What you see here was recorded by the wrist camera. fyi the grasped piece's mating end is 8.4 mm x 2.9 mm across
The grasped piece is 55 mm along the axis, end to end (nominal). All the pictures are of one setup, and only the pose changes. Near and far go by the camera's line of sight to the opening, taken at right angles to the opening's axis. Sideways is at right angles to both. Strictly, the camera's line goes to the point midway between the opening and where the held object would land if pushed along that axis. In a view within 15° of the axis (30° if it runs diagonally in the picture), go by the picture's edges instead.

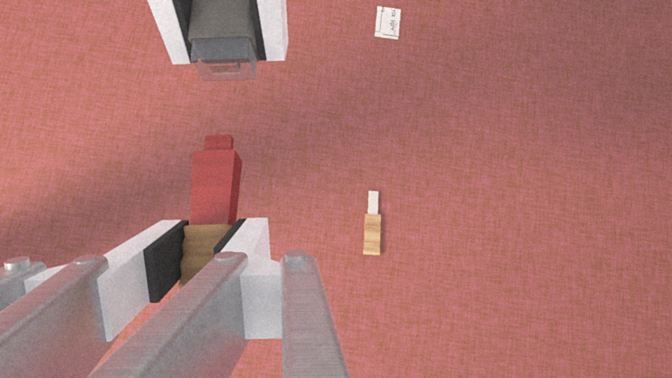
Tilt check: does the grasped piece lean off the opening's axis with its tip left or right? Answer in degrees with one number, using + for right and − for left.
0
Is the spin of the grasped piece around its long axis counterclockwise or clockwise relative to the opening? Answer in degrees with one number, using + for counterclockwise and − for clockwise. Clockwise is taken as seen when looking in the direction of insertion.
0
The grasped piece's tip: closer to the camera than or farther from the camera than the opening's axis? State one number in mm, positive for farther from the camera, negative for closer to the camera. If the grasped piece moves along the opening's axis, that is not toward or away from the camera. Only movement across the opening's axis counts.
0.0
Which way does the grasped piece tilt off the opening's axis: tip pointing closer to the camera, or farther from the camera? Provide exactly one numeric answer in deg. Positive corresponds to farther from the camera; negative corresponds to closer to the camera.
0
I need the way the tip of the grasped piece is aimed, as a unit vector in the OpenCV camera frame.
[-0.02, -0.95, 0.31]

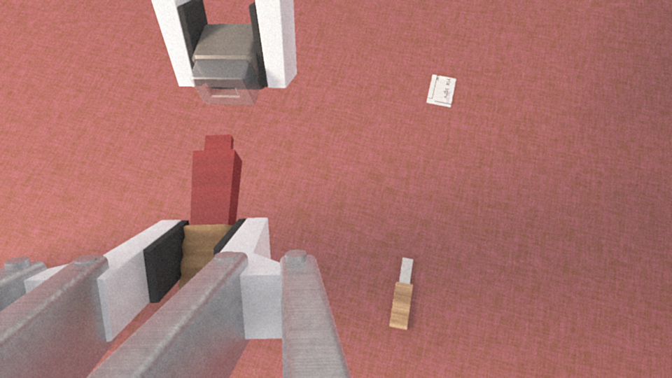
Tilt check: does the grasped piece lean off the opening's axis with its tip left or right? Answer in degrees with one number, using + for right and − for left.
-12
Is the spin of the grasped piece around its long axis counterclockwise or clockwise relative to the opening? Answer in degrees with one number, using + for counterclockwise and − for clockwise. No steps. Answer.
-7
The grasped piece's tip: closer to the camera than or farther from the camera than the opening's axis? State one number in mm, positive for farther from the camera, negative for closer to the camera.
0.9
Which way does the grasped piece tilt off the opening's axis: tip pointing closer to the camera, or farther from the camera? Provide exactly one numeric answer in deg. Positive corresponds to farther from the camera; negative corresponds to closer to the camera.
-5
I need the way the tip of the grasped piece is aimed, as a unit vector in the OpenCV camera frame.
[-0.02, -0.95, 0.31]

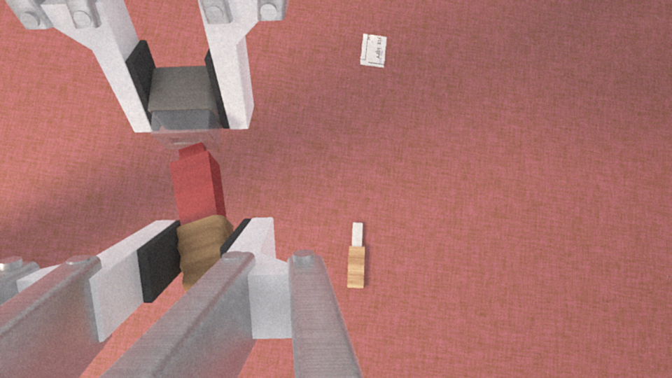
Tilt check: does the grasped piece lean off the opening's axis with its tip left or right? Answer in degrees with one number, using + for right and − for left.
-11
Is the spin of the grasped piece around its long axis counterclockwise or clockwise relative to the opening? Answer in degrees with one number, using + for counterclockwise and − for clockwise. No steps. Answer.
5
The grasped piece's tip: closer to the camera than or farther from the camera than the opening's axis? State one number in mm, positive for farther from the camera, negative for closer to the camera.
0.1
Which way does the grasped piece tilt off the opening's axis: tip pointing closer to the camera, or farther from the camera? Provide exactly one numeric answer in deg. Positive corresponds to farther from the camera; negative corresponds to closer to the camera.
15
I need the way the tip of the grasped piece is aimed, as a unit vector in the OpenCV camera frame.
[-0.28, -0.84, 0.46]

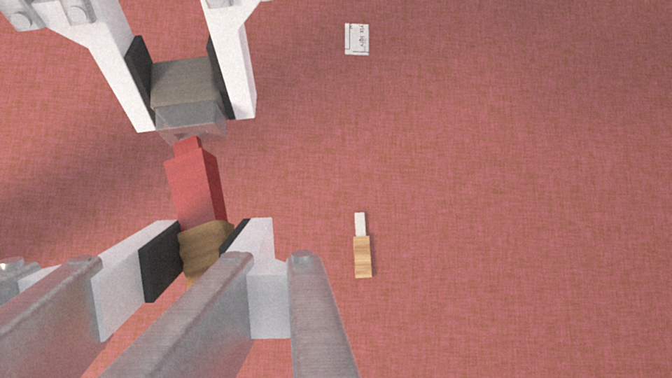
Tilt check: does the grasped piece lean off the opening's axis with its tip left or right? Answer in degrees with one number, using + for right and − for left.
-10
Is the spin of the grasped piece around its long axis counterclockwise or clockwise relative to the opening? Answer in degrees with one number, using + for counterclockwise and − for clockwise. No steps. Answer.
11
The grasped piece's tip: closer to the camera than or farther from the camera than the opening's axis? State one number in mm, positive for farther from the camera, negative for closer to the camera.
-0.1
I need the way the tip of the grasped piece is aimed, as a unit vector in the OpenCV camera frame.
[-0.29, -0.91, 0.29]

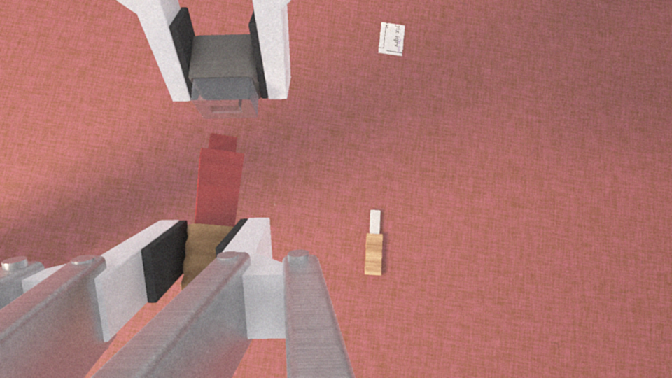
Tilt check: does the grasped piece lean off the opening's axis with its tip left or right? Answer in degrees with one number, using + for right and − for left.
1
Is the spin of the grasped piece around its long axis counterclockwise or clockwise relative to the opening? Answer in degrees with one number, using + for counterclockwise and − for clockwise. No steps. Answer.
-22
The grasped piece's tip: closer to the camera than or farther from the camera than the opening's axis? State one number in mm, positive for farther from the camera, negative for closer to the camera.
-1.6
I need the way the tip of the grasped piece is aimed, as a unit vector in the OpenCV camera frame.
[0.01, -0.95, 0.31]

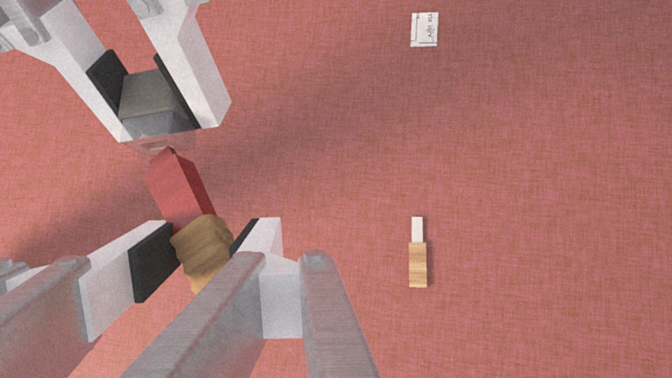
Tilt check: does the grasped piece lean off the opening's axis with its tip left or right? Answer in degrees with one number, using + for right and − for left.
-24
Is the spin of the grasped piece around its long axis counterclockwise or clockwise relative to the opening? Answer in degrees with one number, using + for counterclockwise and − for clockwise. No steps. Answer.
2
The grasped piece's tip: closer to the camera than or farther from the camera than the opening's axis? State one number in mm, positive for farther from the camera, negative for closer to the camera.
1.2
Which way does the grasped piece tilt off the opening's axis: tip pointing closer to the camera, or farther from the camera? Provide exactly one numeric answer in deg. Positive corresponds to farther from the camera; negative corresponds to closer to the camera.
19
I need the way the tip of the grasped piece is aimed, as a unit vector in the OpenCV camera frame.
[-0.51, -0.78, 0.36]

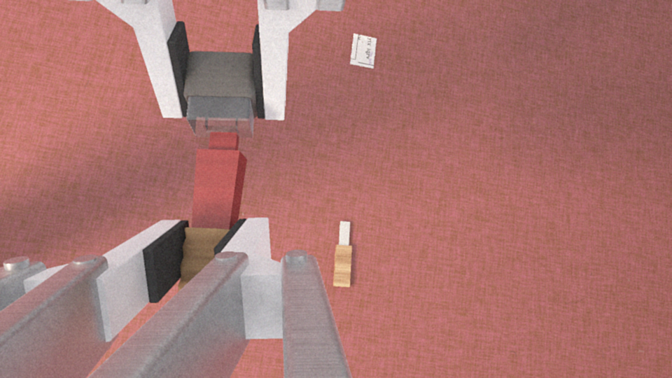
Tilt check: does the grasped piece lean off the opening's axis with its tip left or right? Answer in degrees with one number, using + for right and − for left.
2
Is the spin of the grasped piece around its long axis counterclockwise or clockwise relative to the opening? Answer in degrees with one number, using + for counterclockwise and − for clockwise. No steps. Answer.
6
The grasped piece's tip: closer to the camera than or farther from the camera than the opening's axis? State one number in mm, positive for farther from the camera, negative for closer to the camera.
-2.9
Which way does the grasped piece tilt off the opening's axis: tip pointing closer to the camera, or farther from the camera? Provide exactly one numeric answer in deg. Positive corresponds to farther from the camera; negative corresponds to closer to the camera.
-7
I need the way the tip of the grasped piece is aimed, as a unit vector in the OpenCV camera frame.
[0.05, -0.98, 0.21]

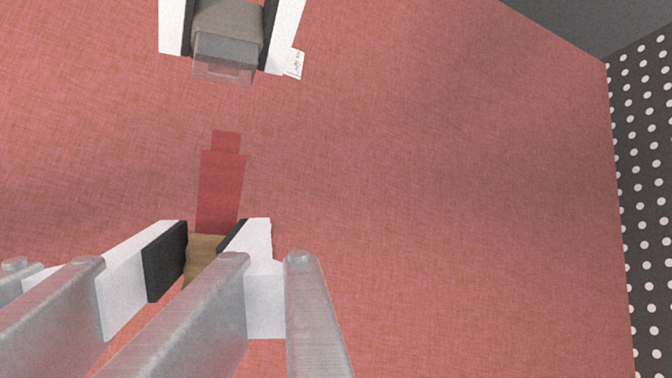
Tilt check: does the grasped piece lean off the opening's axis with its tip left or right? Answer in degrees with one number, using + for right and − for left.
3
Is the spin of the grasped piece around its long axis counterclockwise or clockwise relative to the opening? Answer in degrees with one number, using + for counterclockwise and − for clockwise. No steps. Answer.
6
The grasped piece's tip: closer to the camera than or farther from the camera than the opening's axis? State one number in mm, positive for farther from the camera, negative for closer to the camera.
0.0
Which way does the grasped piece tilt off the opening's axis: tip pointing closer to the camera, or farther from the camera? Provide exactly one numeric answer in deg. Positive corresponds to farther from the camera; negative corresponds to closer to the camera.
-23
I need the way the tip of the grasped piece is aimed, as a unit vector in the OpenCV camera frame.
[0.11, -0.99, 0.02]
